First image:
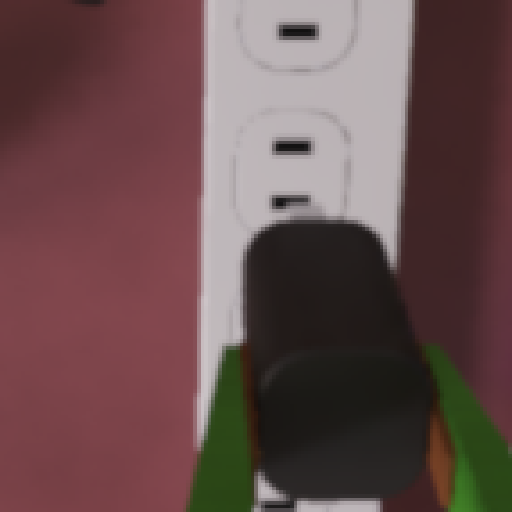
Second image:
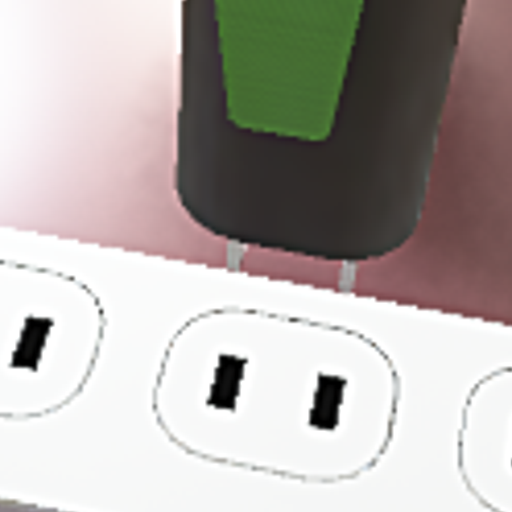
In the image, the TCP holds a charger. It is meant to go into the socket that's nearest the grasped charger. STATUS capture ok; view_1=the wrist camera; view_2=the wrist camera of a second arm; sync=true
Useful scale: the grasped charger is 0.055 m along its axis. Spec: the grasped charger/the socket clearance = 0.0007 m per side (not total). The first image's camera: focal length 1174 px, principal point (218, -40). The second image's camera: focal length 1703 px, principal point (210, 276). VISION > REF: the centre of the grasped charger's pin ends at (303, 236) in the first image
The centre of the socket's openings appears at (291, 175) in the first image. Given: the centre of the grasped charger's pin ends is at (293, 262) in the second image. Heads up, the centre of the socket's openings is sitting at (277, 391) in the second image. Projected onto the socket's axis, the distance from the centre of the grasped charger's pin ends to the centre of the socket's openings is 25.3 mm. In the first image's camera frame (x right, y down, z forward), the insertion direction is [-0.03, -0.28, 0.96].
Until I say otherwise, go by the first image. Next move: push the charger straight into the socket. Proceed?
Yes. It's lined up and straight, so push it straight in.
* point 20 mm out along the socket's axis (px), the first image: (301, 222)
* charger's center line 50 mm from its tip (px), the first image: (339, 408)
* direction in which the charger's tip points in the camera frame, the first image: [-0.03, -0.28, 0.96]
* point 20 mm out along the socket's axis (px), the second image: (289, 291)
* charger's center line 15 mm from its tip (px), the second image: (304, 173)
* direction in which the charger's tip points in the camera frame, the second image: [-0.04, 0.62, 0.78]
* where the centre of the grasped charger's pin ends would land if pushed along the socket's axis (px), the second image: (276, 391)
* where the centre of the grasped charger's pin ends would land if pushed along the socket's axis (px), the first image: (291, 175)
